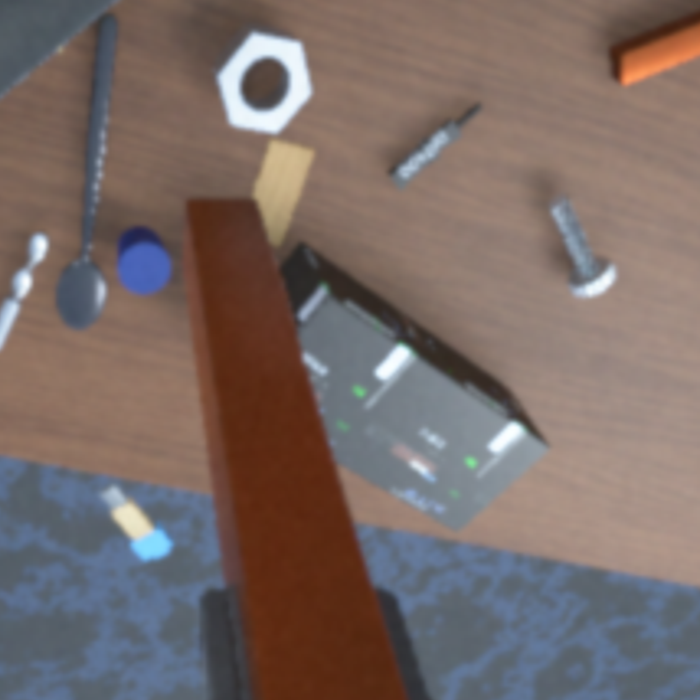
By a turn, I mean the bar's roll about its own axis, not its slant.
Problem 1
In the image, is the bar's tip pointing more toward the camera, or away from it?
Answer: Away
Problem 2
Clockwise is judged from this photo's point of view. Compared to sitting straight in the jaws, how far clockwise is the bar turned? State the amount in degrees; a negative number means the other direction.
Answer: 0
